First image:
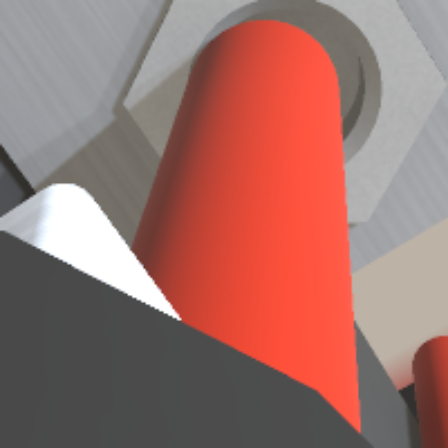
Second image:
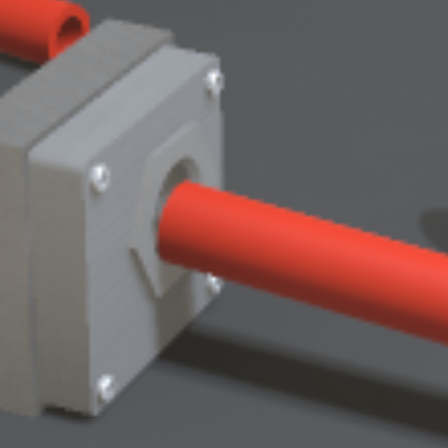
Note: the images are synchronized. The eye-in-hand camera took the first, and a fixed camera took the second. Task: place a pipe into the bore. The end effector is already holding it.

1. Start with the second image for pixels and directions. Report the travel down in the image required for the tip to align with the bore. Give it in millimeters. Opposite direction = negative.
-3
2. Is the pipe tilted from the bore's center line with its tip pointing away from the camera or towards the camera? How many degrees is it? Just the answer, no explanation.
1° away
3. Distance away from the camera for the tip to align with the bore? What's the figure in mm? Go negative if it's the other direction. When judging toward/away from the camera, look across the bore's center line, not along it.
0
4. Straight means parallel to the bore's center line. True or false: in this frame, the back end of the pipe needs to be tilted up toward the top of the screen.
True
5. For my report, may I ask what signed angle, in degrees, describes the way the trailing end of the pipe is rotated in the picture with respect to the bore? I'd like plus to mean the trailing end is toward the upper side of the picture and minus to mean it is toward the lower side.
-3°
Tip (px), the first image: (262,95)
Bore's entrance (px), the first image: (283,93)
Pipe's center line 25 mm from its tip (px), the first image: (255,148)
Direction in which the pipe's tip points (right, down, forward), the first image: [0.11, -0.38, 0.92]
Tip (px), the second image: (178,222)
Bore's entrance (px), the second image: (178,210)
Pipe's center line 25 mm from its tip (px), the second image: (273,250)
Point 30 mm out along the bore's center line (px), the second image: (295,236)
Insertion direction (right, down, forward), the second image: [-0.94, -0.22, 0.25]
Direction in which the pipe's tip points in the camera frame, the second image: [-0.93, -0.27, 0.26]
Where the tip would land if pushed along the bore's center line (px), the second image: (175,221)
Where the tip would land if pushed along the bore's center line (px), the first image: (262,94)
